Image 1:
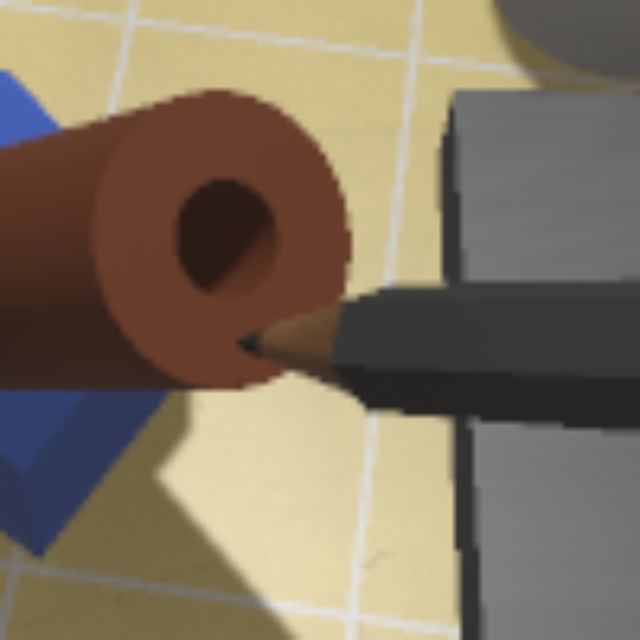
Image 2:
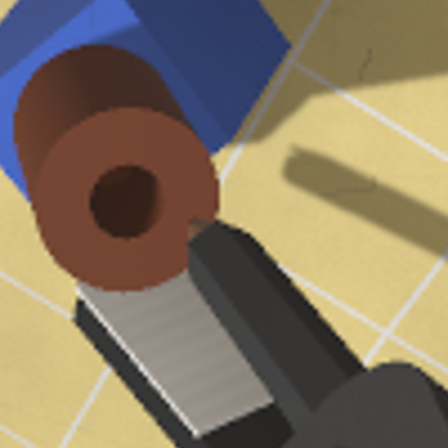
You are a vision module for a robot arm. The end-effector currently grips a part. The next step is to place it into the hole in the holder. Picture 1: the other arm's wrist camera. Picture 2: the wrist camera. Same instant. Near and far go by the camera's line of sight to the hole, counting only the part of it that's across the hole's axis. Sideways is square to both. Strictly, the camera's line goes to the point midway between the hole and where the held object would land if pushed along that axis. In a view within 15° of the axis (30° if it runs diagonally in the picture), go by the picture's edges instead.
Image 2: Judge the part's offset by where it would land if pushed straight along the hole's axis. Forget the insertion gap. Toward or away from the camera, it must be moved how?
Toward the camera

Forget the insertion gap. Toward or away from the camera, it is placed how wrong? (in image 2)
Too far away from the camera

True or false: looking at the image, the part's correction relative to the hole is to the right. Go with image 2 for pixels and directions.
False

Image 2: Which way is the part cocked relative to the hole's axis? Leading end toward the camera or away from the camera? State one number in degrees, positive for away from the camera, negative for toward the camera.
0

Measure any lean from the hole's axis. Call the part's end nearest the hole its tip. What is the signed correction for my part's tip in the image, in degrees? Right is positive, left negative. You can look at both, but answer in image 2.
3°

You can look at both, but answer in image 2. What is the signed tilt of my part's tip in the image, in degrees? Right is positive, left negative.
-3°
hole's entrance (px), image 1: (227, 238)
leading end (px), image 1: (242, 343)
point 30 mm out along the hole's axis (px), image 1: (507, 199)
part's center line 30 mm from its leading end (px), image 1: (551, 352)
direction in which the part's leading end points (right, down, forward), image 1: [-0.54, 0.07, 0.84]
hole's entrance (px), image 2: (127, 201)
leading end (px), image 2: (193, 221)
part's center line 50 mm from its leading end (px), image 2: (296, 354)
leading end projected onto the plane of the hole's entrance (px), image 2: (190, 215)
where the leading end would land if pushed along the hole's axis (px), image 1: (222, 344)

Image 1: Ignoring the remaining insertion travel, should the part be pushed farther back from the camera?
Yes.

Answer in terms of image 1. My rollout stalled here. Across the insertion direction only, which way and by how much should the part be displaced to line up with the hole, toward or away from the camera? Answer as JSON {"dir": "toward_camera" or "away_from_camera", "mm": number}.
{"dir": "away_from_camera", "mm": 1}
